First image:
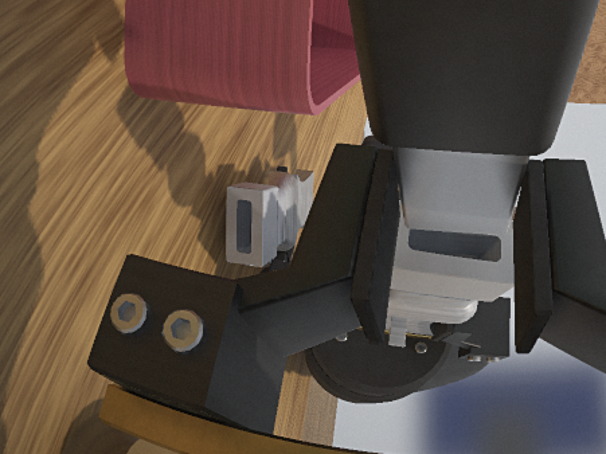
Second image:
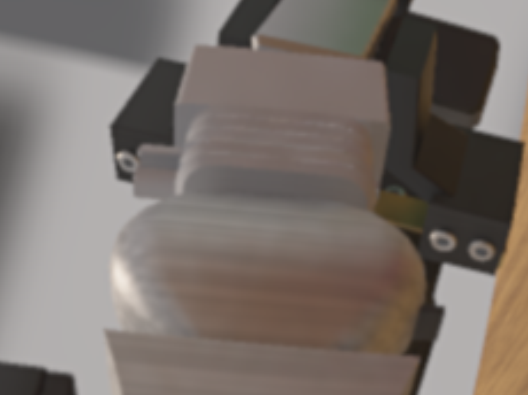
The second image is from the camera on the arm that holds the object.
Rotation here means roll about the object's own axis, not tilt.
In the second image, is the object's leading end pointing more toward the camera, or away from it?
Away

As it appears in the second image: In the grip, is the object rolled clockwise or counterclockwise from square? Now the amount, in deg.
0.0°
